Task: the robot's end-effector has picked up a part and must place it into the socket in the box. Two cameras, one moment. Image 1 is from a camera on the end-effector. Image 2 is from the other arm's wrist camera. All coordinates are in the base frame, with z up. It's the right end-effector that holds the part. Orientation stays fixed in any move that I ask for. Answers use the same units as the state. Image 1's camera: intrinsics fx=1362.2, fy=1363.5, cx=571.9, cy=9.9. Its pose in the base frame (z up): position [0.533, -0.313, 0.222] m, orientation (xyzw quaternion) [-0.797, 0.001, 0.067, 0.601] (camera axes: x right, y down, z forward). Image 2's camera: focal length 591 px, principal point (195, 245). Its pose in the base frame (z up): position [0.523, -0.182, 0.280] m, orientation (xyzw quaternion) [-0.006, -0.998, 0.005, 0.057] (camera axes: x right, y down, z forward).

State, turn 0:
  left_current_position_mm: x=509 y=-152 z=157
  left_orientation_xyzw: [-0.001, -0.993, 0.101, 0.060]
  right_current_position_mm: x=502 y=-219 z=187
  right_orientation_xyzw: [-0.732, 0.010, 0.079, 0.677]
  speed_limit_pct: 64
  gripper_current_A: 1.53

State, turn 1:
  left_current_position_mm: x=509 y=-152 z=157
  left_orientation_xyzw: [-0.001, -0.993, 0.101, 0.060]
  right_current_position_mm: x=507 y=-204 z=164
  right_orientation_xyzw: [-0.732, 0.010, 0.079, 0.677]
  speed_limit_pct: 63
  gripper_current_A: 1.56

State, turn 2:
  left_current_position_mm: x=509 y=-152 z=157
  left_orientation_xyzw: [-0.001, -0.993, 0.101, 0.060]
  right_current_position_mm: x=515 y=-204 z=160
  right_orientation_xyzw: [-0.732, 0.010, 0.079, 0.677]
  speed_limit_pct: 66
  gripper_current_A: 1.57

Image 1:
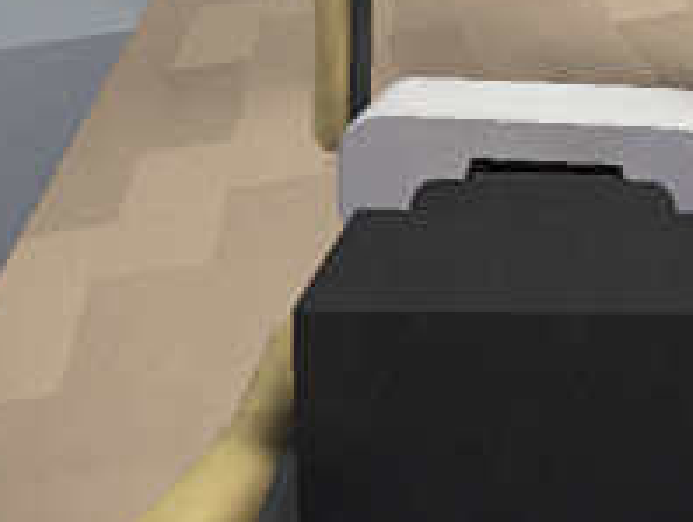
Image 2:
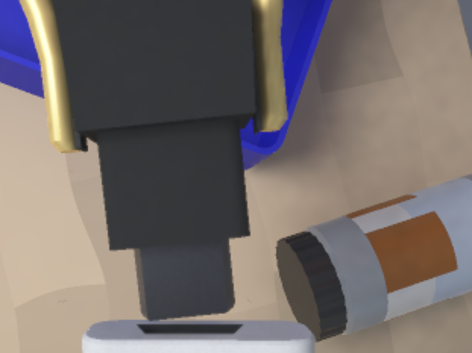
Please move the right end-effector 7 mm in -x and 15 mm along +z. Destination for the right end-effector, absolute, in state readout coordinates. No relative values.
x=508 y=-204 z=175
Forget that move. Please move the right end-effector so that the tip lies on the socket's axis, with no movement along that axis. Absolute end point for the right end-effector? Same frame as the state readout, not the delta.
x=515 y=-204 z=159
